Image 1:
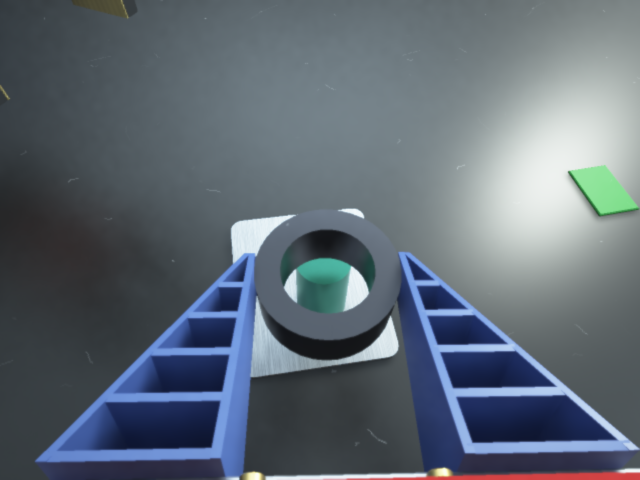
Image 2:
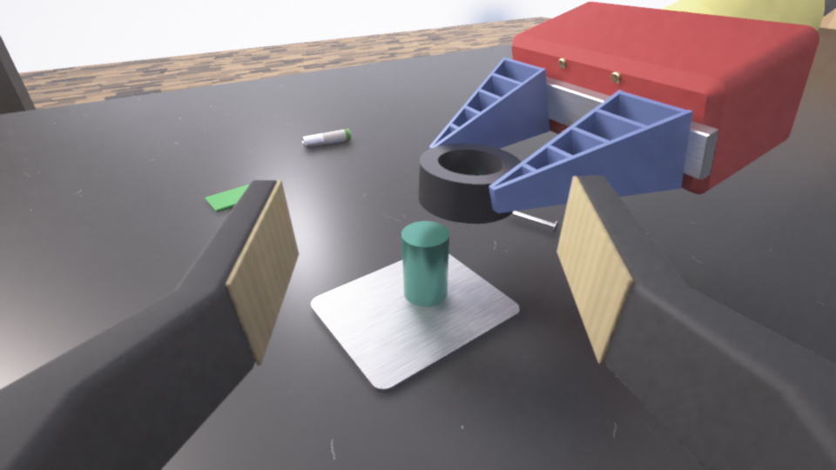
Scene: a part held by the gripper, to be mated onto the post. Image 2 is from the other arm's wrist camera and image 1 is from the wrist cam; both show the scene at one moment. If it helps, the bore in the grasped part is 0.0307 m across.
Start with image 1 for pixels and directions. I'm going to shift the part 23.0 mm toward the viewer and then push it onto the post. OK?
Not yet. That move goes the wrong way. Swing the part's rear end 3 deg away from the viewer, pivoting on its leading end. Shift the part 23.0 mm away from the viewer. Then push it straight on.
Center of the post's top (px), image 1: [323, 259]
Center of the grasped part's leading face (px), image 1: [326, 295]
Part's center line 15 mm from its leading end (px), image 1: [327, 275]
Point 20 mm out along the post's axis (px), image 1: [325, 230]
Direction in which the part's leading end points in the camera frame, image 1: [-0.02, 0.53, 0.84]
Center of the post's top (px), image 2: [425, 233]
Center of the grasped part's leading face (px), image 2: [467, 199]
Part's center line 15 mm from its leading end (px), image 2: [469, 170]
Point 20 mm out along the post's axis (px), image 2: [425, 196]
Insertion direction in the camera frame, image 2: [0.01, 0.84, 0.54]
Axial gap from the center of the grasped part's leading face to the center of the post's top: 12.5 mm
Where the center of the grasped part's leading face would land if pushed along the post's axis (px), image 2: [465, 221]
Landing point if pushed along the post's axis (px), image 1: [324, 311]
